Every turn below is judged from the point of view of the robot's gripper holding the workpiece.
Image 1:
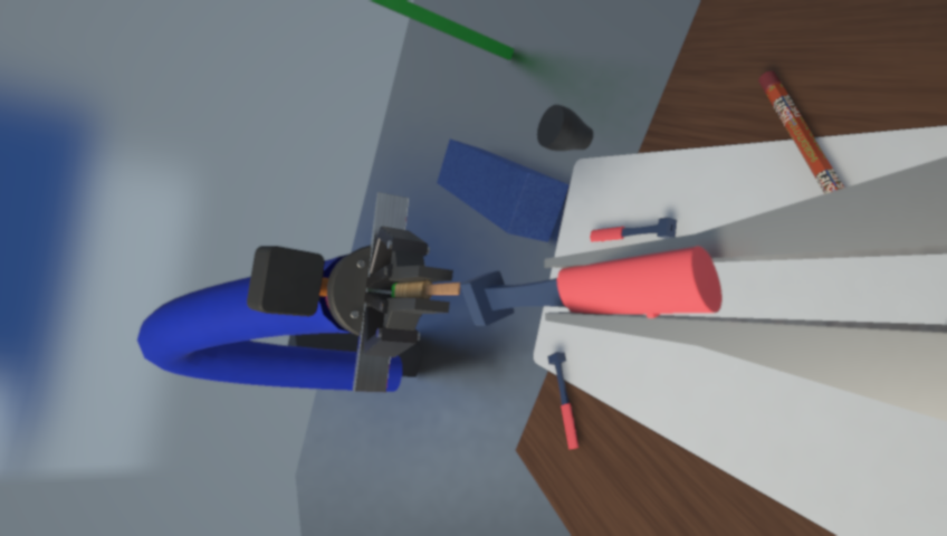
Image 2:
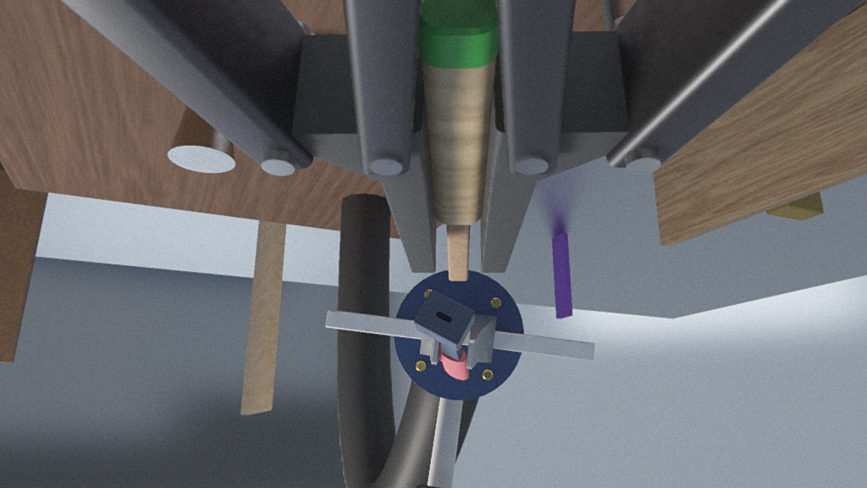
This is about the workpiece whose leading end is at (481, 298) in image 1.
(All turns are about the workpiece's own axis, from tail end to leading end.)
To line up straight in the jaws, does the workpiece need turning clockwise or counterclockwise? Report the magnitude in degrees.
Clockwise, 21°
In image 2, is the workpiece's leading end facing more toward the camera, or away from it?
Toward
